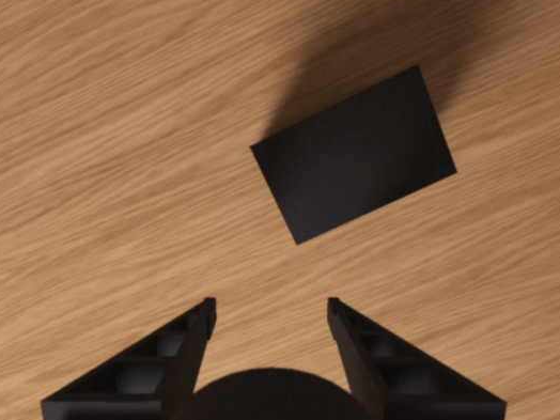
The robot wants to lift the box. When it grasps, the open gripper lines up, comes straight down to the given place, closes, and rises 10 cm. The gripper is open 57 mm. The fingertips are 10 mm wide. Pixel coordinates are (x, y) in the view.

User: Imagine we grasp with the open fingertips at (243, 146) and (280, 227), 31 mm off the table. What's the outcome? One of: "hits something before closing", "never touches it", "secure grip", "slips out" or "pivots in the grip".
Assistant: hits something before closing
